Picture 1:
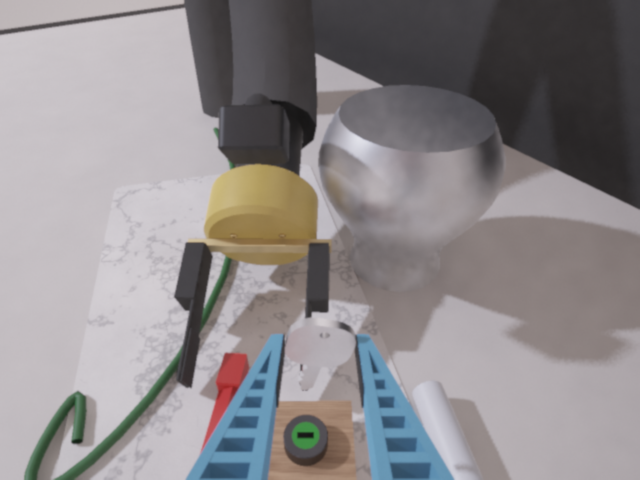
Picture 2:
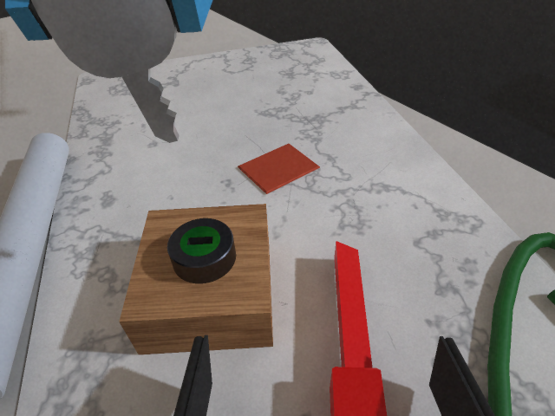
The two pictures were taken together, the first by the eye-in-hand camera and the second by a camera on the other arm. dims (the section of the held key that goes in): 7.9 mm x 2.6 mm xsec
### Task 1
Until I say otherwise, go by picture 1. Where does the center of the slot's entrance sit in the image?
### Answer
(305, 435)
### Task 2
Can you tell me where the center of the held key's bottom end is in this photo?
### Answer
(303, 387)
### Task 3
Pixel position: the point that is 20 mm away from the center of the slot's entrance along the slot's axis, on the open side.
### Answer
(304, 415)
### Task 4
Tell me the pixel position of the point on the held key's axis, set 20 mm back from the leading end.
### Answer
(312, 362)
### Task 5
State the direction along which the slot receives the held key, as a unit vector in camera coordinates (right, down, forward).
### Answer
[0.00, 0.76, 0.65]
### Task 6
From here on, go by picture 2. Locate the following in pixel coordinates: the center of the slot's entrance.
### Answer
(200, 240)
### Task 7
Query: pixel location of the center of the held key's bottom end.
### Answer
(174, 139)
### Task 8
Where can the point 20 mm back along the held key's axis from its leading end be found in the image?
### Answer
(138, 70)
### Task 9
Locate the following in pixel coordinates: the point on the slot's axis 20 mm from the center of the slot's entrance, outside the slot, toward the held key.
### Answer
(189, 198)
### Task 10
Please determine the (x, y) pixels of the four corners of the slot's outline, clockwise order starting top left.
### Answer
(188, 237), (213, 236), (212, 243), (187, 245)
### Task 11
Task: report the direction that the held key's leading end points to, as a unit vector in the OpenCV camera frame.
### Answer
[0.26, 0.70, 0.66]
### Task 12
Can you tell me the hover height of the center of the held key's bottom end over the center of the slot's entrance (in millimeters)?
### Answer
42.8
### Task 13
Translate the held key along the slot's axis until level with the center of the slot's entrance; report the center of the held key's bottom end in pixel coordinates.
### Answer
(200, 243)
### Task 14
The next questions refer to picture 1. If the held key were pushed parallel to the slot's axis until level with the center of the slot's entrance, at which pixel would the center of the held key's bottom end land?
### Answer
(305, 433)
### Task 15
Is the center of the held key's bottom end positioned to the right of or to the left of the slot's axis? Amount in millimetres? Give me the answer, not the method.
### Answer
0.2 mm left
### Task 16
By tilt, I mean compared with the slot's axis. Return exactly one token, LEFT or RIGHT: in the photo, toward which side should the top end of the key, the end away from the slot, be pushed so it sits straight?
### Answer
LEFT
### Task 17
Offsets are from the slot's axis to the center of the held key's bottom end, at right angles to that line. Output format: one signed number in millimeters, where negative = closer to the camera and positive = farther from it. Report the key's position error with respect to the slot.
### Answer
1.1
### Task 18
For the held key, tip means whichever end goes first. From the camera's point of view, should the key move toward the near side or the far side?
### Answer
Toward the near side.
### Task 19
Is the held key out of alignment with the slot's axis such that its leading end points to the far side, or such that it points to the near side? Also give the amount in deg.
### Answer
2° to the far side
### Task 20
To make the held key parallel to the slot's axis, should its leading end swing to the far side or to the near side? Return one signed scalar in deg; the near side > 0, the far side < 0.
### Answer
2
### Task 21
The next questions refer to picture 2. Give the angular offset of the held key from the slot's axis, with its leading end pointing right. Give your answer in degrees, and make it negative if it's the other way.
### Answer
12
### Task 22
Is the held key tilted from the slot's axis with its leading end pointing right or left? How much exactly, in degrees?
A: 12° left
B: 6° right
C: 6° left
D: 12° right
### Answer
D
